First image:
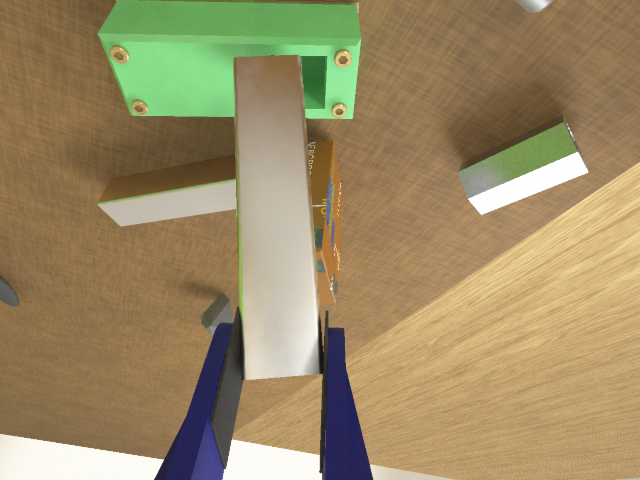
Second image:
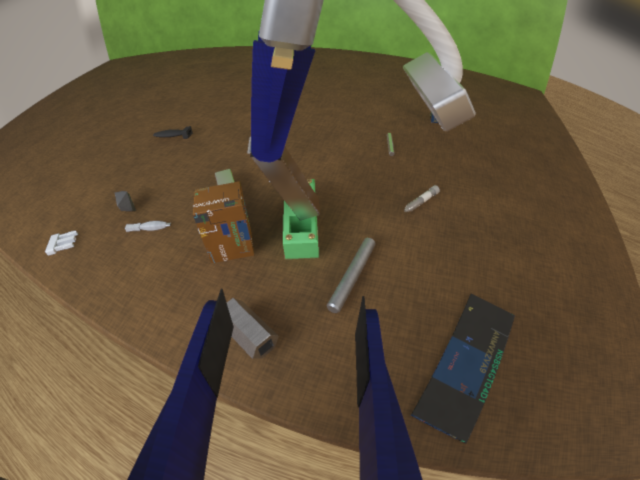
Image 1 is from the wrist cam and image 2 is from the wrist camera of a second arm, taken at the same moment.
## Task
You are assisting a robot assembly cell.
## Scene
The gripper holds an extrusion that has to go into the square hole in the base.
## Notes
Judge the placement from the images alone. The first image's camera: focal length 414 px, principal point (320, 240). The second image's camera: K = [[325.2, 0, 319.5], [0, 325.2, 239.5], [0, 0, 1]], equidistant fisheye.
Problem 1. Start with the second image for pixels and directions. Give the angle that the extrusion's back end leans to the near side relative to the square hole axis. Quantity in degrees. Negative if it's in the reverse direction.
4

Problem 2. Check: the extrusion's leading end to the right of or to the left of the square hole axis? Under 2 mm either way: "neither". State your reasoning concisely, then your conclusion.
Tip at (309, 209), square hole at (300, 224)
Gap along the axis ≈ 10.6 mm
Pushed straight in, it lands at (309, 216)
Its miss has a component of 9.8 px right
Scale that way ≈ 1.09 px/mm
Offset = 9.8 / 1.09 = 9.0 mm
Answer: Right

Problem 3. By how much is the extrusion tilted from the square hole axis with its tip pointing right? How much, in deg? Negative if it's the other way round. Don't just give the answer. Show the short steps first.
Tip at (309, 209)
50 mm back along its center line: (284, 174)
If it were straight, that would be at (307, 166)
The difference has a component of 23.3 px left
At about 1.26 px/mm, that's 23.3 / 1.26 = 18.5 mm
Its back end leans asin(18.5 / 50) = 22° that way, so its tip points right
Answer: 22

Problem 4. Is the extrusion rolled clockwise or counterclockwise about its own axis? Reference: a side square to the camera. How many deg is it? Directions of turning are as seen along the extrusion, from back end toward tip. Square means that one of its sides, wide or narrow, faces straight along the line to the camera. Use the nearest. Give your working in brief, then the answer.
Across its tip, its midline runs from (299, 212) to (319, 206)
Square to the camera, that would run from (300, 215) to (318, 202)
So it's rolled about 24° clockwise
Answer: 24 degrees clockwise

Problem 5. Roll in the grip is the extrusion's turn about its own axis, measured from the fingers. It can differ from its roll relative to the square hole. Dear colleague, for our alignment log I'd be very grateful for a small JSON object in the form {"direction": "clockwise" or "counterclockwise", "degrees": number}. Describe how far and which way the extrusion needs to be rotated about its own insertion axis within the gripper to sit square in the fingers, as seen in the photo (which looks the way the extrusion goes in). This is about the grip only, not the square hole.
{"direction": "counterclockwise", "degrees": 2}

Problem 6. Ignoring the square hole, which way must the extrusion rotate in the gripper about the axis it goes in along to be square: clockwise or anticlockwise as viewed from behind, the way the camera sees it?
anticlockwise

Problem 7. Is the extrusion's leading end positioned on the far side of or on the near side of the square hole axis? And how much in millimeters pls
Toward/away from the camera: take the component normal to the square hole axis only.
7.8 mm to the far side
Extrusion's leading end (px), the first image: (269, 77)
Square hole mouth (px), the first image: (296, 83)
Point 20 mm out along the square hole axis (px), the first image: (295, 120)
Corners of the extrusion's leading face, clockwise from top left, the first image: (231, 56), (301, 54), (301, 95), (241, 97)
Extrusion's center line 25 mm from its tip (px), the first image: (273, 150)
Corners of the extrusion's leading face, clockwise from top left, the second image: (298, 203), (318, 197), (320, 214), (299, 221)
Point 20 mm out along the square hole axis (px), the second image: (298, 209)
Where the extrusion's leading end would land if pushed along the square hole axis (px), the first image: (271, 59)
